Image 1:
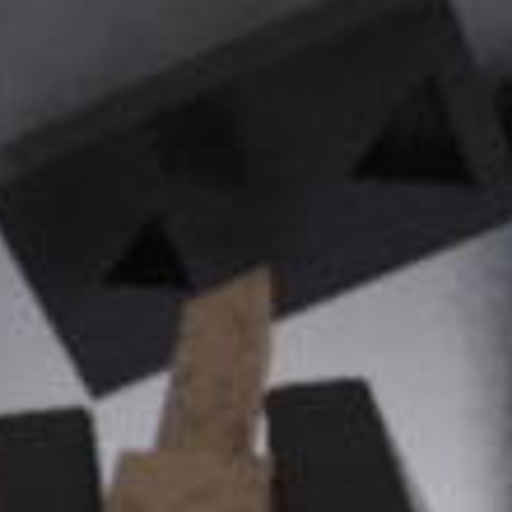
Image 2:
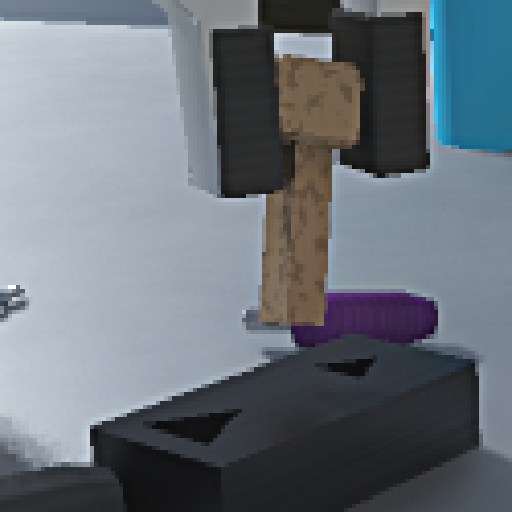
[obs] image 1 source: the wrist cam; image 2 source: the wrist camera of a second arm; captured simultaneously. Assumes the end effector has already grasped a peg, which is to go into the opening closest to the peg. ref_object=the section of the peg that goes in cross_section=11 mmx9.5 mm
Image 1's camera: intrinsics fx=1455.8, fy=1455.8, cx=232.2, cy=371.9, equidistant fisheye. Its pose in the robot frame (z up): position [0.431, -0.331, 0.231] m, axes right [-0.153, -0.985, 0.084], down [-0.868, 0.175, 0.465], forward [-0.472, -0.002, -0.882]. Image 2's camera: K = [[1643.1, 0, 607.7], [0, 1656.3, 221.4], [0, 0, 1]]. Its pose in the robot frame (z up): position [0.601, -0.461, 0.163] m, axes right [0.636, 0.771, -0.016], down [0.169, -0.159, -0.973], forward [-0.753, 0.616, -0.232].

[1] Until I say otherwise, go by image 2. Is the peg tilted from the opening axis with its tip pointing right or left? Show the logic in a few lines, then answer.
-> Tip at [289, 323]
30 mm back along its center line: [299, 146]
If it were straight, that would be at [278, 148]
The difference has a component of 20.6 px right
At about 6.06 px/mm, that's 20.6 / 6.06 = 3.4 mm
Its back end leans asin(3.4 / 30) = 7° that way, so its tip points left
=> left
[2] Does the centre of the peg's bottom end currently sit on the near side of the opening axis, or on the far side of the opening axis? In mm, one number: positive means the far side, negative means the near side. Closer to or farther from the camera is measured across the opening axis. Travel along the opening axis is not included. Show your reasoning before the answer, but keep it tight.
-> Image 2: tip at [289, 323], opening at [351, 367]
Image 1: tip at [242, 304], opening at [151, 262]
Let g be the gap along the axis, d the offset away from image 2's camera, and s the offset to the right in image 2
s ≈ -9.9 mm
In image 2 it looks 7.9 mm out along the axis: 0.95 g + 0.31 d + 0.01 s = 7.9
In image 1 it looks 5.5 mm out along the axis: 0.4 g + 0.84 d - 0.36 s = 5.5
Solving: g = 9.1 mm, d = -2.0 mm
=> -2.0
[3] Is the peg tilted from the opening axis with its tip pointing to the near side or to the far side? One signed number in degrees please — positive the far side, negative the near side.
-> -17
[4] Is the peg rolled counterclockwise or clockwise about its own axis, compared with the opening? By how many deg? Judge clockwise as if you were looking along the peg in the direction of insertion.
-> 19° clockwise
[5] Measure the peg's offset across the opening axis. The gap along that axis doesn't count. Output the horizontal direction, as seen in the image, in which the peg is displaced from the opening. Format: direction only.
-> left
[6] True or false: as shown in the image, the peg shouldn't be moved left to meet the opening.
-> True
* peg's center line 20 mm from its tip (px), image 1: [218, 426]
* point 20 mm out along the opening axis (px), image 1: [157, 338]
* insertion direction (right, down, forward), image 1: [-0.08, -0.46, 0.88]
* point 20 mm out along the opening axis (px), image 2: [344, 254]
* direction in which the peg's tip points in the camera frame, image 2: [-0.04, 1.00, -0.08]
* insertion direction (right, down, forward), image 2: [0.02, 0.97, 0.23]
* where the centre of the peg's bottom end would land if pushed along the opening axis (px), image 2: [292, 375]
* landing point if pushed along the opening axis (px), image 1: [235, 271]
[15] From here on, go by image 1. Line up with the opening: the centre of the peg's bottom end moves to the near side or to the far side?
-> near side
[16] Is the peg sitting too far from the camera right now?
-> Yes
